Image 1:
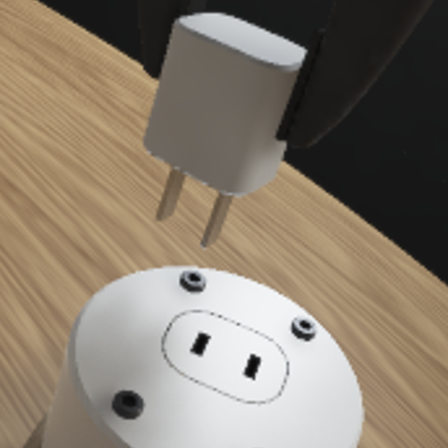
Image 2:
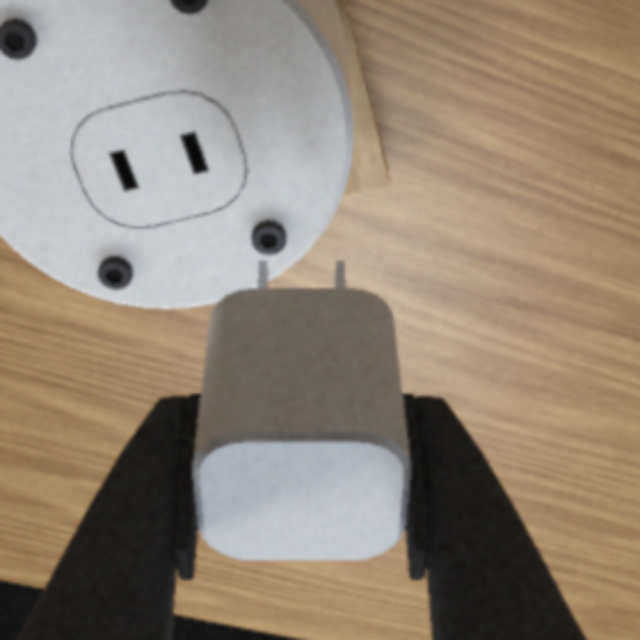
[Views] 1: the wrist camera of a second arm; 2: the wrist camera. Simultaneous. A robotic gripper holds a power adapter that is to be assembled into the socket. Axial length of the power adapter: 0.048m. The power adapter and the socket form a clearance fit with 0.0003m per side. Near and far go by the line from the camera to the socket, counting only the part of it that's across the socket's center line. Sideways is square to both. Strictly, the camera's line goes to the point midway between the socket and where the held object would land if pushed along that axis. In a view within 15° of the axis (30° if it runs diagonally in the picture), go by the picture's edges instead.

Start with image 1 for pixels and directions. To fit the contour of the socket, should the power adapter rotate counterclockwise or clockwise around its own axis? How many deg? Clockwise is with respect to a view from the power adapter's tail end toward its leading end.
Counterclockwise, 15°

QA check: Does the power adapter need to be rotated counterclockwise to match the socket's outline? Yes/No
Yes

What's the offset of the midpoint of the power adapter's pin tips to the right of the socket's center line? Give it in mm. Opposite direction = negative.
-18.4

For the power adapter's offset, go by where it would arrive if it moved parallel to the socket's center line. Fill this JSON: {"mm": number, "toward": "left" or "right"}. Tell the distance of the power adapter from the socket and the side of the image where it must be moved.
{"mm": 18.4, "toward": "right"}

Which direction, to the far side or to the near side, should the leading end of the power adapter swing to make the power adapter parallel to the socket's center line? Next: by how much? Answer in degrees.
Far side, 7°

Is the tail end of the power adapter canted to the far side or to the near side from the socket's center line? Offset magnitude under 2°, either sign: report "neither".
Far side

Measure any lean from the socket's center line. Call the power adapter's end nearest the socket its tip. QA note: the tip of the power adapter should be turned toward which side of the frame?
Right

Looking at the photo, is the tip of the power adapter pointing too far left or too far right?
It's pointing too far left.

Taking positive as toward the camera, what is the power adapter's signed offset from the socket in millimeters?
-21.9 mm
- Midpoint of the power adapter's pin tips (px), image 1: (185, 231)
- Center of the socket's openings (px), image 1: (226, 355)
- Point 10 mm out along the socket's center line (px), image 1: (240, 321)
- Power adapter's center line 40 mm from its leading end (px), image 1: (236, 71)
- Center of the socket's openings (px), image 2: (159, 162)
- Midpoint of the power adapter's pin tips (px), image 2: (301, 273)
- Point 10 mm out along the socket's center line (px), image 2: (150, 188)
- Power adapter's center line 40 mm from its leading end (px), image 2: (301, 457)
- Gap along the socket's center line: 11.9 mm
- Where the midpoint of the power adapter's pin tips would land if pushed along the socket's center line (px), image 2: (302, 239)
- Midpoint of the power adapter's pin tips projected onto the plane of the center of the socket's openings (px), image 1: (173, 270)

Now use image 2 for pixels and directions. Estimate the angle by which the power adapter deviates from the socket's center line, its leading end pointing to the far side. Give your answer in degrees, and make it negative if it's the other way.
-7

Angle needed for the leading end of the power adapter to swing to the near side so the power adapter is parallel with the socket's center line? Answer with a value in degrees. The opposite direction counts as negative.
-7
